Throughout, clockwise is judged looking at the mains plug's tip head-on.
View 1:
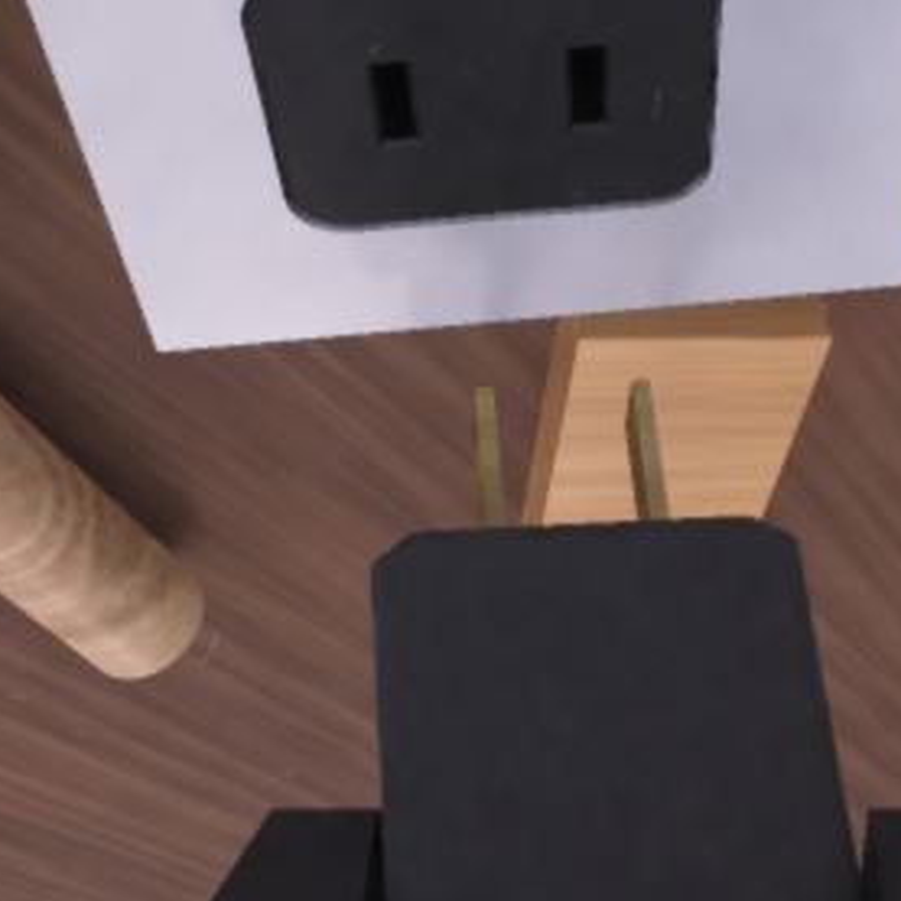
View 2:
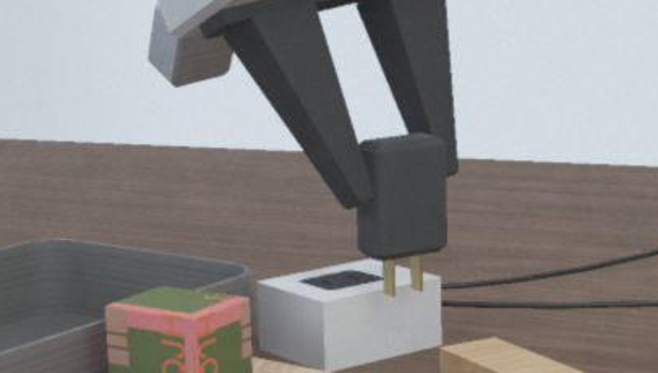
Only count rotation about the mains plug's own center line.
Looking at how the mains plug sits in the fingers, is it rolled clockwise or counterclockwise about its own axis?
Counterclockwise
